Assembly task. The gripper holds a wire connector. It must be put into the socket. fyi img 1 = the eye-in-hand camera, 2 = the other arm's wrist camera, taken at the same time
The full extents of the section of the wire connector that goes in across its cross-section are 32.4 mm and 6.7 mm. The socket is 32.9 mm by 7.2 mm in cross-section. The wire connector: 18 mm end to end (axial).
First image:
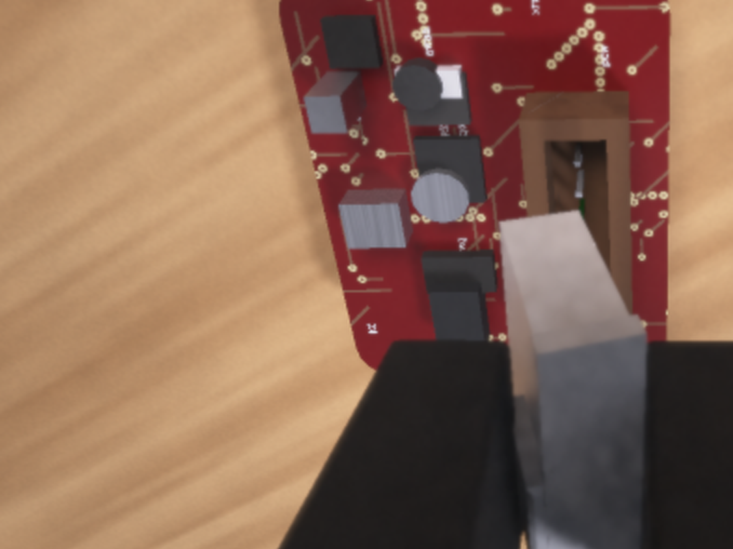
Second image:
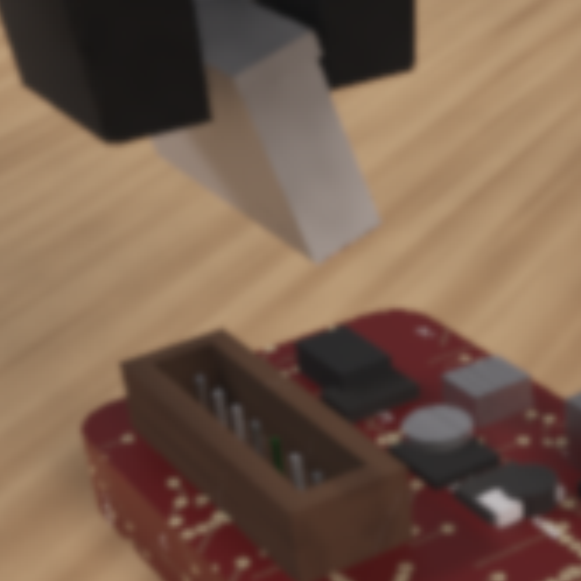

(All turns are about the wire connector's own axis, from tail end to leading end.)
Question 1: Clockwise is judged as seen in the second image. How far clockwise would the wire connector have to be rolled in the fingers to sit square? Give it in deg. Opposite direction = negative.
0
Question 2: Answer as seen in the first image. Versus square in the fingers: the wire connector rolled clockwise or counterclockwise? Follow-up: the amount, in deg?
0°
